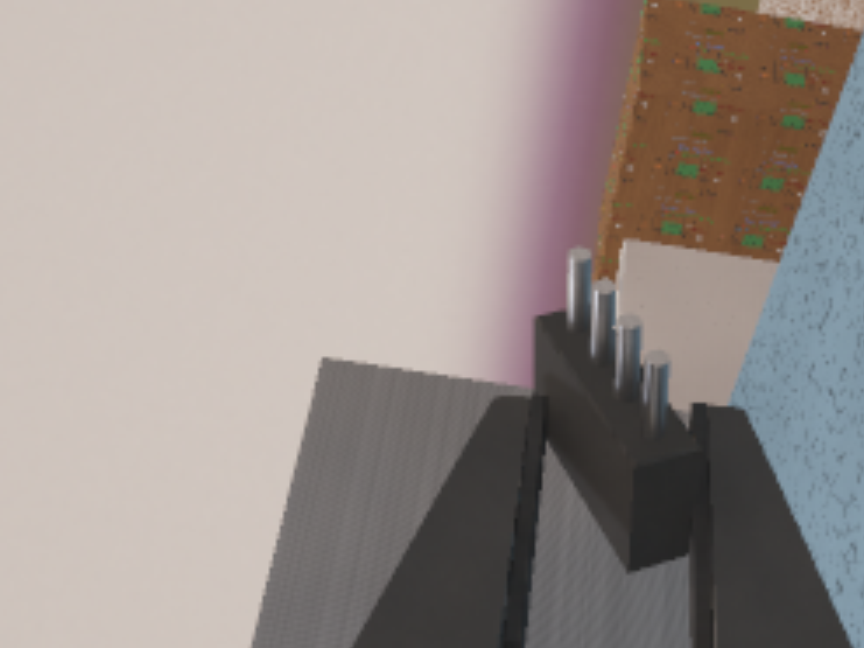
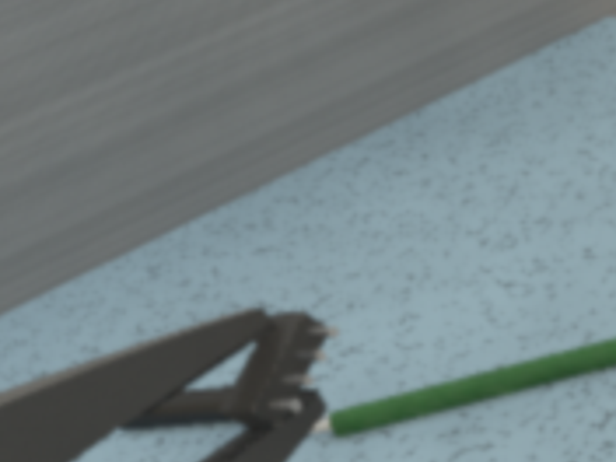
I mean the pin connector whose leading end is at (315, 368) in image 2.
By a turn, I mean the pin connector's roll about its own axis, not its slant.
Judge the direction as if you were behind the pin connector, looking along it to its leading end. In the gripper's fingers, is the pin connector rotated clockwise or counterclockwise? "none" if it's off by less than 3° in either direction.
Clockwise

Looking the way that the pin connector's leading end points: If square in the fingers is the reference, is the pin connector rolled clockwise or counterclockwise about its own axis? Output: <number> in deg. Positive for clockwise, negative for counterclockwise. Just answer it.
26.1

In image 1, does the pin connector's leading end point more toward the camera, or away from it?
Toward
